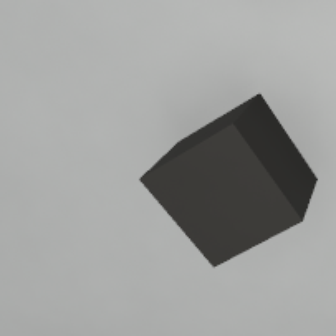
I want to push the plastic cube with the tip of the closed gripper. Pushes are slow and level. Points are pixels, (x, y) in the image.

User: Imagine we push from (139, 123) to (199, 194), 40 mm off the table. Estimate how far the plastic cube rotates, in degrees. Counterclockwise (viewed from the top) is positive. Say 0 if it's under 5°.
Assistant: 29
